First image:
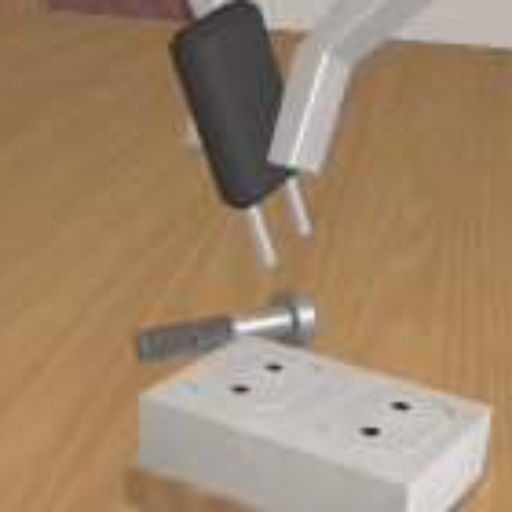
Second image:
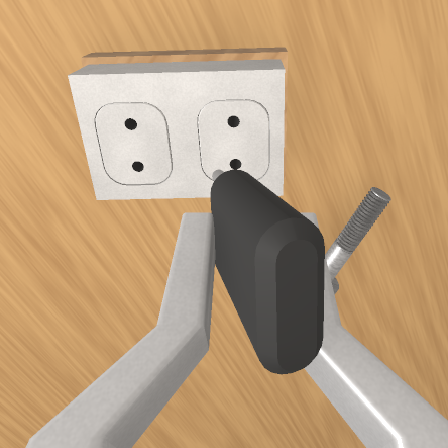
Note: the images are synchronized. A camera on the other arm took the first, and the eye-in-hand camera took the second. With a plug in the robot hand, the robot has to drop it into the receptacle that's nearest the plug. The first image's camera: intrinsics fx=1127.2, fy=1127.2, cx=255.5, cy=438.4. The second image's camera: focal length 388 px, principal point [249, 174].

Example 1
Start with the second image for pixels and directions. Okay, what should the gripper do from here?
Tilt the plug's back end 15° to the left and 15° away from the viewer, pivoting on its leading end. Shift the plug 3 mm to the right and 6 mm toward the viewer. Then push it straight in.
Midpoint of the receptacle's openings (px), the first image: [257, 378]
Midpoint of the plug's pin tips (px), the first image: [287, 249]
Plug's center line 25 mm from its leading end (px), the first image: [260, 165]
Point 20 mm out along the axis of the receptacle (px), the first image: [260, 314]
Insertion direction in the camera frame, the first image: [-0.05, 0.88, 0.48]
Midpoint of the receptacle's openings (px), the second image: [234, 143]
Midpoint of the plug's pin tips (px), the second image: [219, 203]
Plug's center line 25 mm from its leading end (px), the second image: [238, 229]
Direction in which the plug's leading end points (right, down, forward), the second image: [-0.28, -0.22, 0.93]
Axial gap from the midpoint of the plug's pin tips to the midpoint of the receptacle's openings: 39 mm
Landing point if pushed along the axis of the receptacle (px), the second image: [225, 156]
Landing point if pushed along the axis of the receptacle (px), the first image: [279, 374]
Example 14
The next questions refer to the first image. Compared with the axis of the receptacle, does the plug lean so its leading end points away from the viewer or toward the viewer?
Away
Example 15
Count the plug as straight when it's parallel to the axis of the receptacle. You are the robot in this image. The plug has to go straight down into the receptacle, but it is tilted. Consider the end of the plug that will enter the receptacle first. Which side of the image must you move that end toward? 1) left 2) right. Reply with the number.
1
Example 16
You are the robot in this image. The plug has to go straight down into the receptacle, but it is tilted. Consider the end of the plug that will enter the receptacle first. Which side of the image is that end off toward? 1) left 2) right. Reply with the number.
2
